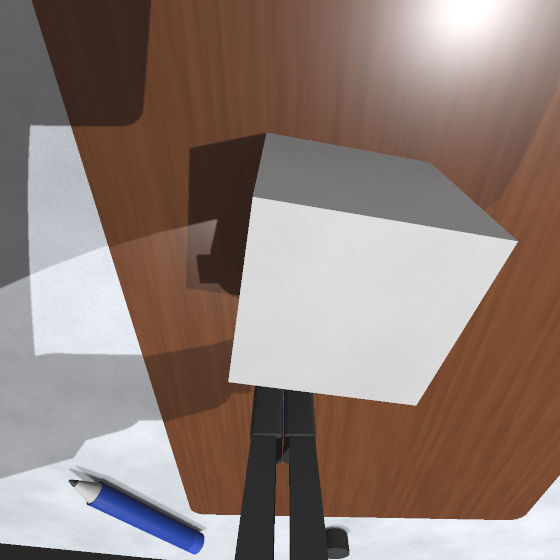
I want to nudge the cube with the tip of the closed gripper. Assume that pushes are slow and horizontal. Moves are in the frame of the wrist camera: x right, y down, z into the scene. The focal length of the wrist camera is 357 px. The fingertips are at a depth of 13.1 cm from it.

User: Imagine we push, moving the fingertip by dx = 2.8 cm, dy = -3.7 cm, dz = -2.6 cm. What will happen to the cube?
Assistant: It slides, and turns counterclockwise by about 25° (seen from above).
